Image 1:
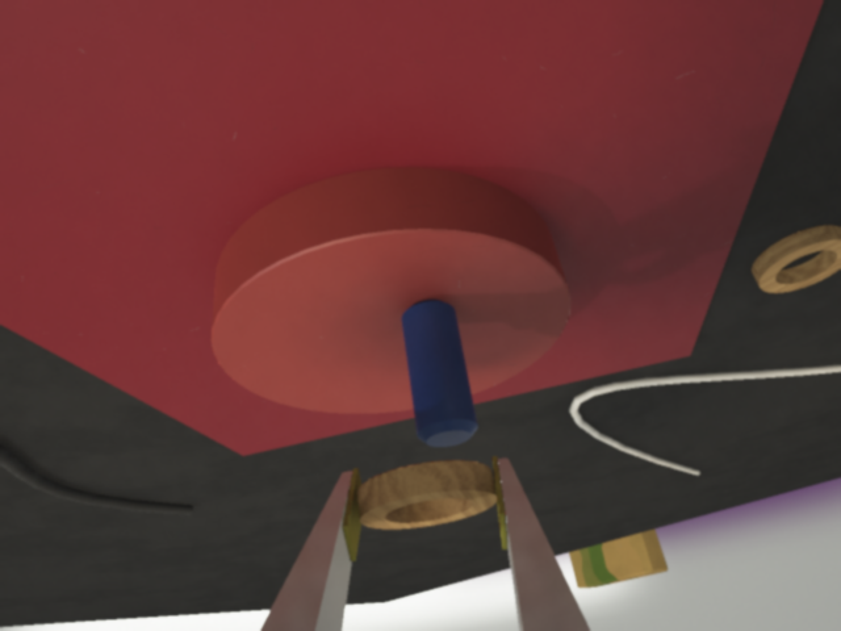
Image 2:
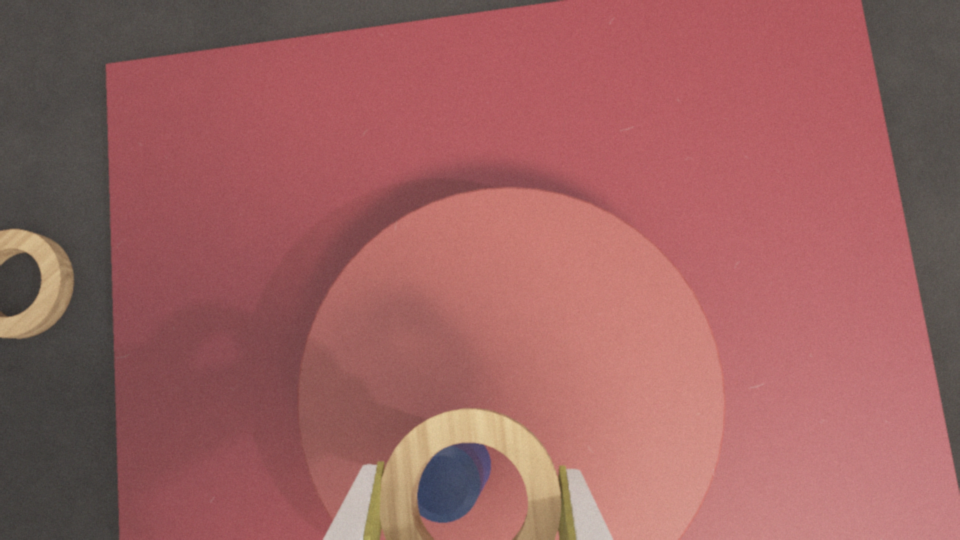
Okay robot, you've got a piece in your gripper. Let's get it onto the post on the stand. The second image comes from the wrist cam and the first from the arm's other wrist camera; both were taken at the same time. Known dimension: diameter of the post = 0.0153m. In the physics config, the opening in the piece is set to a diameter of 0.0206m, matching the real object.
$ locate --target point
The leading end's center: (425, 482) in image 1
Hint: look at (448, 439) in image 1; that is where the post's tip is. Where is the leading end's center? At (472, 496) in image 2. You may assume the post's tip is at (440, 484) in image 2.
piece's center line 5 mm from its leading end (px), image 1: (428, 503)
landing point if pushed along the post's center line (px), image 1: (420, 443)
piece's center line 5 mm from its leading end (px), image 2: (469, 501)
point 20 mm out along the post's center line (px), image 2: (425, 500)
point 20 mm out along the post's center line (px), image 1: (462, 522)

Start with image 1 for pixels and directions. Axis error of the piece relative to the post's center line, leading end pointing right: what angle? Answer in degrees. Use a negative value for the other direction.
0
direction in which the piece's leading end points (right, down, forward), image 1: [-0.15, -0.84, 0.52]
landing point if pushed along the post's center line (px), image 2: (477, 489)

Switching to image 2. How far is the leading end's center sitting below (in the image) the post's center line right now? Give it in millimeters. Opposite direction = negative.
0.8
